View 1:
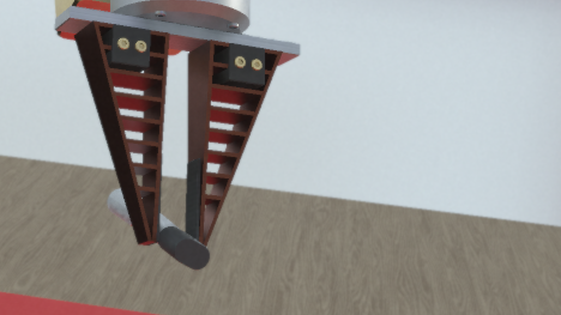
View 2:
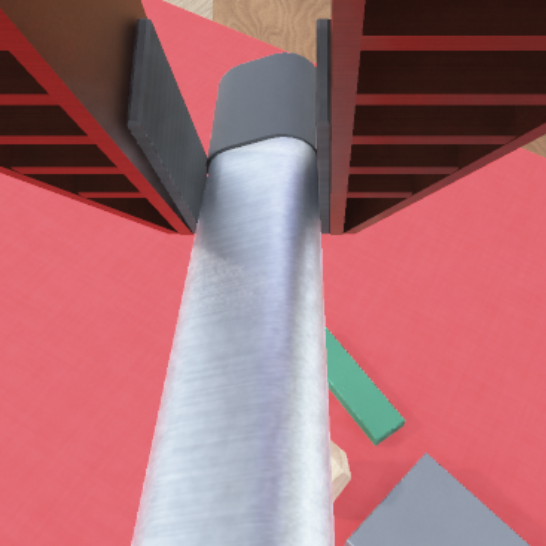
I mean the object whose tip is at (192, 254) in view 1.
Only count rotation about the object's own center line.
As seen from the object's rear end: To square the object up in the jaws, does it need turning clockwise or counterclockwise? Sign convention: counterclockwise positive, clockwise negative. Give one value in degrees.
-20.3

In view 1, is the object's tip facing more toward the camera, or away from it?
Toward

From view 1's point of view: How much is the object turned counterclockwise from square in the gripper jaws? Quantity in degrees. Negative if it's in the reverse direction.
-20.3

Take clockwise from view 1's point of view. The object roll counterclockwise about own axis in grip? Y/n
No
